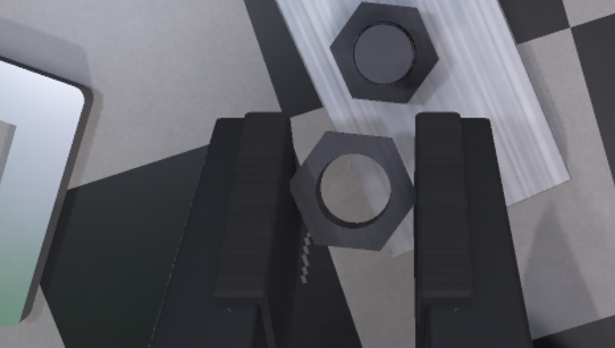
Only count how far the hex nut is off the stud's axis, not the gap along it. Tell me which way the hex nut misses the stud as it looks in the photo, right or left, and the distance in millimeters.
Left, 4 millimeters
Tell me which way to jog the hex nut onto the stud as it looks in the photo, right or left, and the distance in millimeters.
Right, 4 millimeters
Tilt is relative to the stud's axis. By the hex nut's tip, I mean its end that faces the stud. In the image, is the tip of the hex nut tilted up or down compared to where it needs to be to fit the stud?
down
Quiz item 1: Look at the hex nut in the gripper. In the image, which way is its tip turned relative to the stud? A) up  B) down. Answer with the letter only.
B
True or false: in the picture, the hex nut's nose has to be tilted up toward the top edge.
True
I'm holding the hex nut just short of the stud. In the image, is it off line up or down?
down
